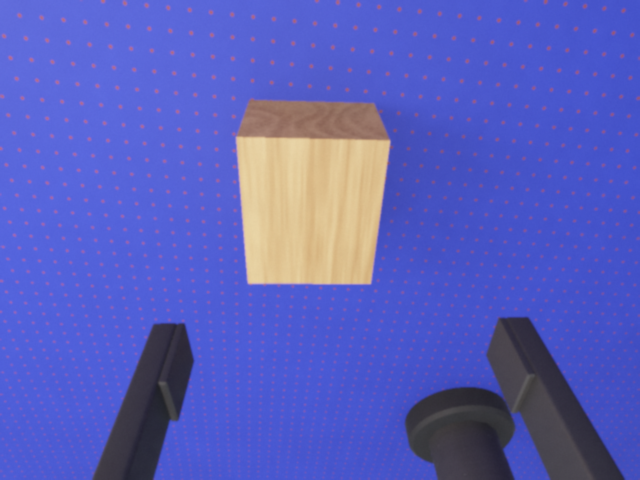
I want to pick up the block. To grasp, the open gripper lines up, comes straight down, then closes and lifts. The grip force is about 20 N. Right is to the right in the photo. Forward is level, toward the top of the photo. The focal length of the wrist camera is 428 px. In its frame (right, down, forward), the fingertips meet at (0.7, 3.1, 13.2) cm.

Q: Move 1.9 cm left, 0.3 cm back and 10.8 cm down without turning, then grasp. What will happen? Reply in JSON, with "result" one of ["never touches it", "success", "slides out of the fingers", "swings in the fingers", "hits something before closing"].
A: {"result": "success"}

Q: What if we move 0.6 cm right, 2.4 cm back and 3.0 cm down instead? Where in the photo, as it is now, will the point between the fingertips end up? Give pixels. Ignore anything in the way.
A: (349, 322)

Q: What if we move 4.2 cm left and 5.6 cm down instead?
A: (230, 238)

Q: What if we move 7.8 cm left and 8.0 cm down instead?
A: (160, 208)

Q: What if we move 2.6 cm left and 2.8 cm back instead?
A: (263, 396)
